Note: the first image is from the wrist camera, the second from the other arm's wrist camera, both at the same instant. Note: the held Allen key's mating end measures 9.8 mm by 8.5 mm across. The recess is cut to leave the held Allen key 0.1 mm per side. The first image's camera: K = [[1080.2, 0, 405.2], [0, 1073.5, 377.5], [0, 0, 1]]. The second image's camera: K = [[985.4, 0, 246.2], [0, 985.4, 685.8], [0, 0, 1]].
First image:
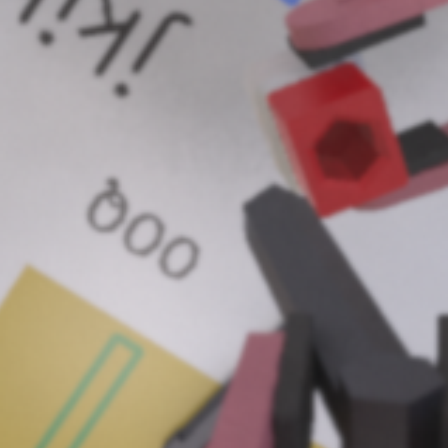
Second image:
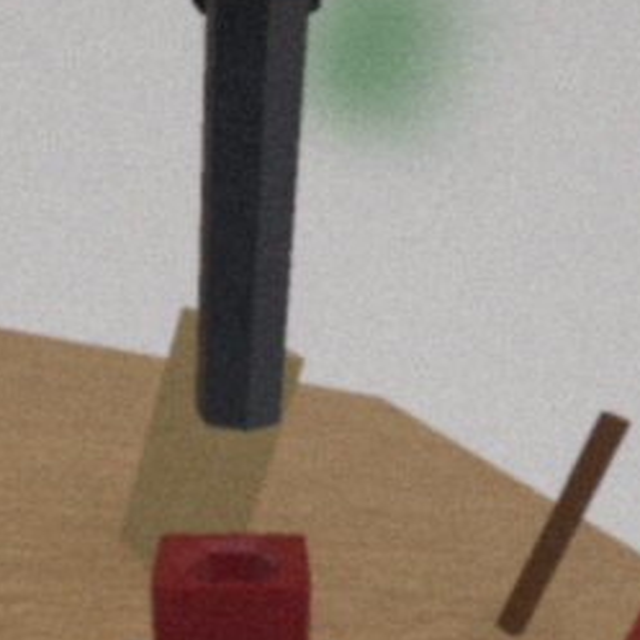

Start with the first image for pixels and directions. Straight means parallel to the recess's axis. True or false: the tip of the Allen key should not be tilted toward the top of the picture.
False

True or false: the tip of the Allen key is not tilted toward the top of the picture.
True

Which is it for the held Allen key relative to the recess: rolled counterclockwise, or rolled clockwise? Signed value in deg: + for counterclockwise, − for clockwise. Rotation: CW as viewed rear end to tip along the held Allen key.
-17

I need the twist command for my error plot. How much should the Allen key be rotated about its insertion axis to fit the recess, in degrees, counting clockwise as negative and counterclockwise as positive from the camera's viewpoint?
17°

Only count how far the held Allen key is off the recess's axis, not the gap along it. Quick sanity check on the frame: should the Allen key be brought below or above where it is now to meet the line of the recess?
Above

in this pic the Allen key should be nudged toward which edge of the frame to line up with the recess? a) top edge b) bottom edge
a

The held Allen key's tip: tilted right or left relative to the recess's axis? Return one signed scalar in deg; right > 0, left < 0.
1

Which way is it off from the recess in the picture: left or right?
Left
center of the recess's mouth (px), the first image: (349, 154)
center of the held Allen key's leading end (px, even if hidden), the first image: (275, 216)
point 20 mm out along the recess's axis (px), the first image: (393, 208)
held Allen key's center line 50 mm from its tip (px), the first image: (380, 404)
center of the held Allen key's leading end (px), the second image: (237, 420)
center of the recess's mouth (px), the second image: (231, 559)
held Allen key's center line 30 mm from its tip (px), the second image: (252, 101)
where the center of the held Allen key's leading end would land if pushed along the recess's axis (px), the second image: (237, 511)
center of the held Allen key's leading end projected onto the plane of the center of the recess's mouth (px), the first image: (258, 187)

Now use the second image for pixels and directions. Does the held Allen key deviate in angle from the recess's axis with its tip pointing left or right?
left

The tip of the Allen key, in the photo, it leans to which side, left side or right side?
left
